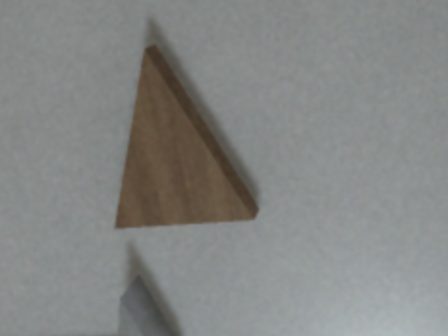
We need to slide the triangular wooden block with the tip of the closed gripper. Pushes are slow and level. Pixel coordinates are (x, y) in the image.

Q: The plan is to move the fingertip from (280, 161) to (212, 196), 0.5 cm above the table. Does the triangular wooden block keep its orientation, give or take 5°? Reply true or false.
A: false
